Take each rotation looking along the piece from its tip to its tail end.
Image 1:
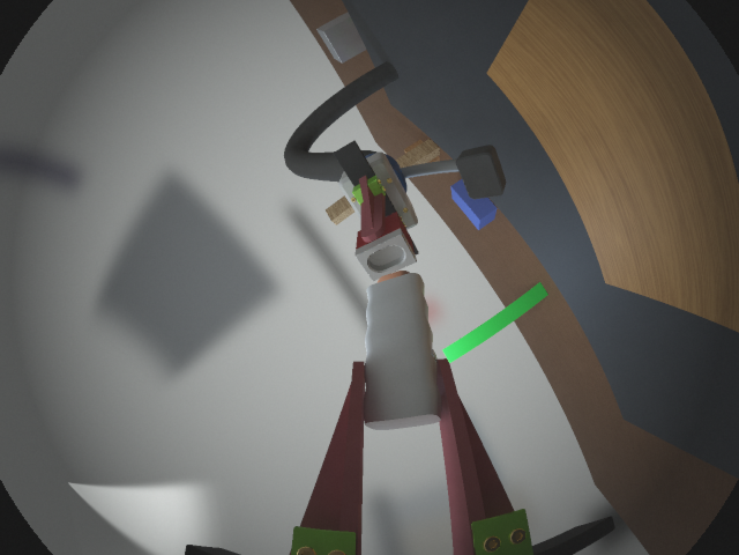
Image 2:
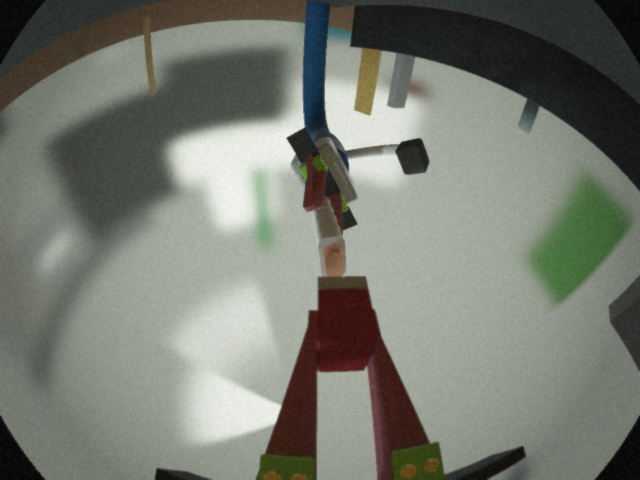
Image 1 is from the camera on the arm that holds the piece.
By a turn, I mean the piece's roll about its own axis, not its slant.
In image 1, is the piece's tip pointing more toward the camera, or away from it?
away
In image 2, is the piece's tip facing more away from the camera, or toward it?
toward
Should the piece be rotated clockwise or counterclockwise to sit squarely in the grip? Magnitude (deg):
counterclockwise, 23 degrees
